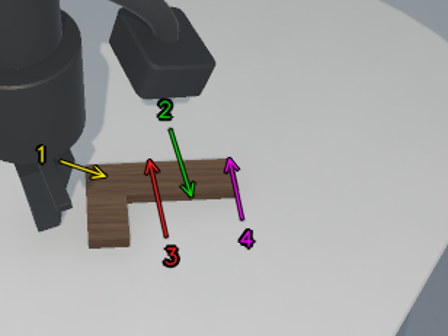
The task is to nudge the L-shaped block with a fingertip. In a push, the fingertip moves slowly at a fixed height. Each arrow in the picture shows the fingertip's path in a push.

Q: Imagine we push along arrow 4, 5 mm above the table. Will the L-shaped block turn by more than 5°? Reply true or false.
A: true
